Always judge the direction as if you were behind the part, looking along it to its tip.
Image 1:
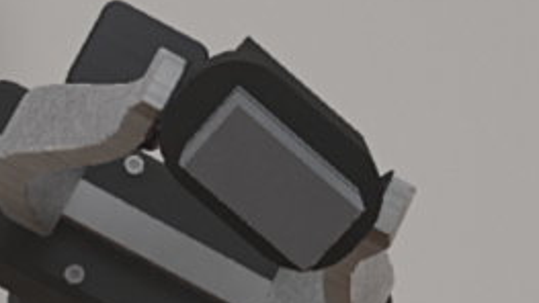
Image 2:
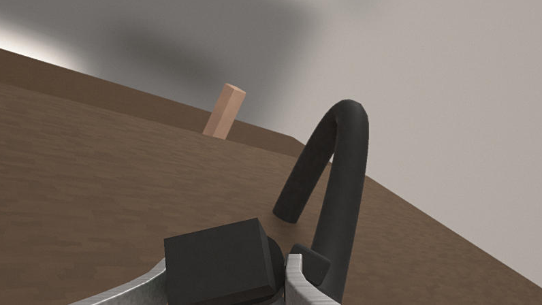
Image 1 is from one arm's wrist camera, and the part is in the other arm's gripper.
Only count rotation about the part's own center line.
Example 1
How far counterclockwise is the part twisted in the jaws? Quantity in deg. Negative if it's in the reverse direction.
12
